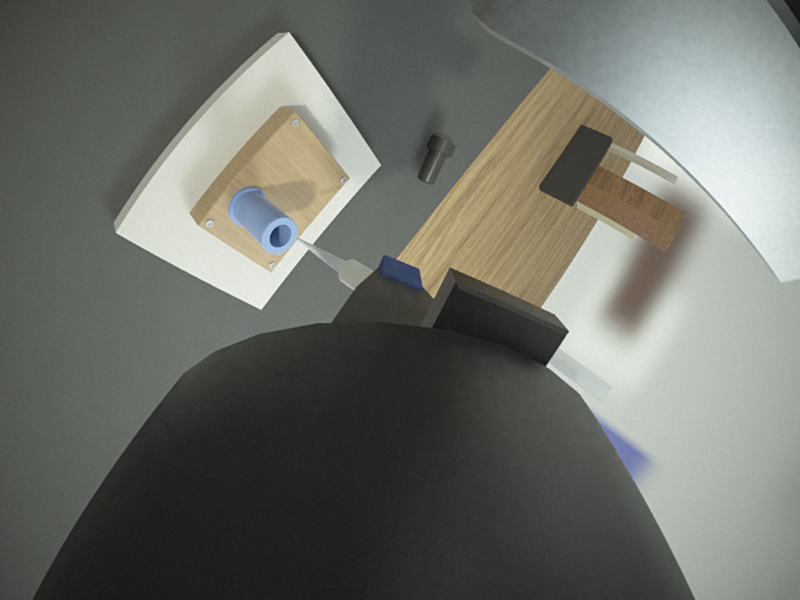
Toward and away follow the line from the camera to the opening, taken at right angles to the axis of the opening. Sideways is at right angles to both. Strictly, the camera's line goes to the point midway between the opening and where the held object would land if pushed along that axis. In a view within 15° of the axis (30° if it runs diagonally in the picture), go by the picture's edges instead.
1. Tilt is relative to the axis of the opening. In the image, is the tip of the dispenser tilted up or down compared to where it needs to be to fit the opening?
down
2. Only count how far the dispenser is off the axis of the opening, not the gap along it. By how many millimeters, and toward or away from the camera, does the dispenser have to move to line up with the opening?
6 mm toward the camera.
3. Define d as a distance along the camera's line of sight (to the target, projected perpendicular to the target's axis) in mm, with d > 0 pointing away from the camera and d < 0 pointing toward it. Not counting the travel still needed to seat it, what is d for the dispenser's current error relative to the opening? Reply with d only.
6
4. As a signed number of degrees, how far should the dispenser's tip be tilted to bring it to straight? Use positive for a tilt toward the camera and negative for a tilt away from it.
+4°
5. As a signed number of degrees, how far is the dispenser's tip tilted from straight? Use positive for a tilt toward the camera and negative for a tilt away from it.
-4°
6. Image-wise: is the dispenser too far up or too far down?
Too far up
